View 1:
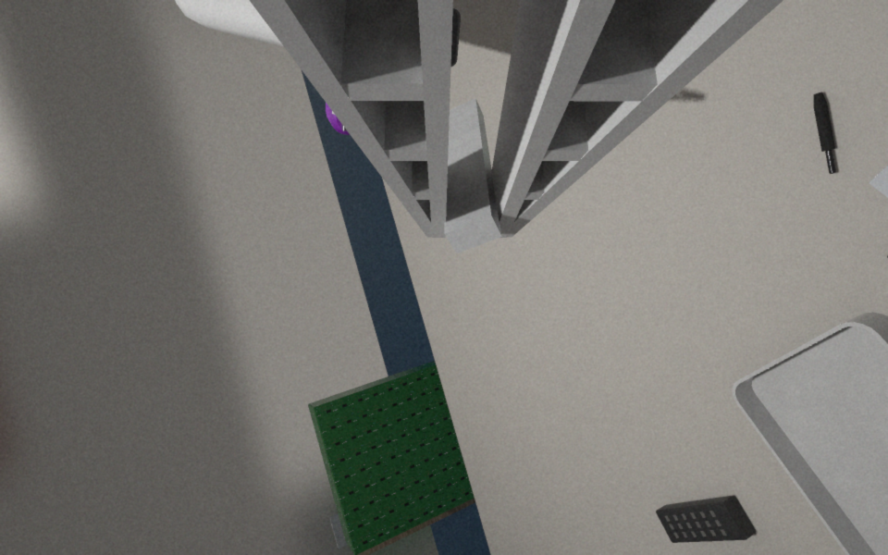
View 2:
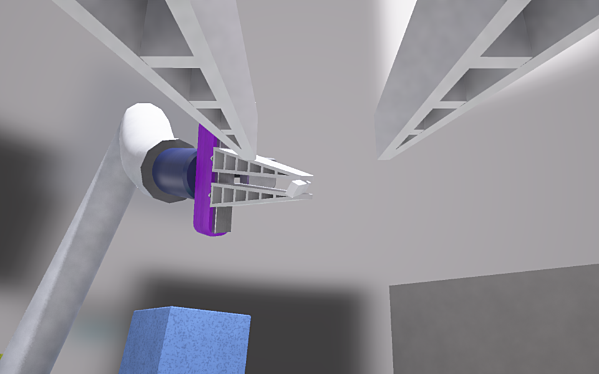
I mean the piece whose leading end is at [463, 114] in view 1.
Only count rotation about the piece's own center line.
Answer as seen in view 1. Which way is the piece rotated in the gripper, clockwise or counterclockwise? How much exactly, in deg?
25.8° counterclockwise
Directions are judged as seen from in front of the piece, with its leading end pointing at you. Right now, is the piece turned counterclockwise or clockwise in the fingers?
clockwise
